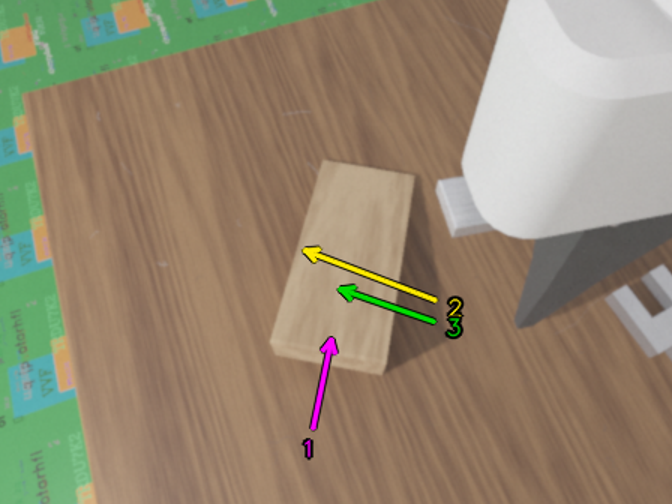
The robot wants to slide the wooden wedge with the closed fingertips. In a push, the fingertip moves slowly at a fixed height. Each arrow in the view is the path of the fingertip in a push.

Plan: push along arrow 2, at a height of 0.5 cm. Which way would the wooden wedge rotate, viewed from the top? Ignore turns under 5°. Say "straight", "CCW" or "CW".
CCW
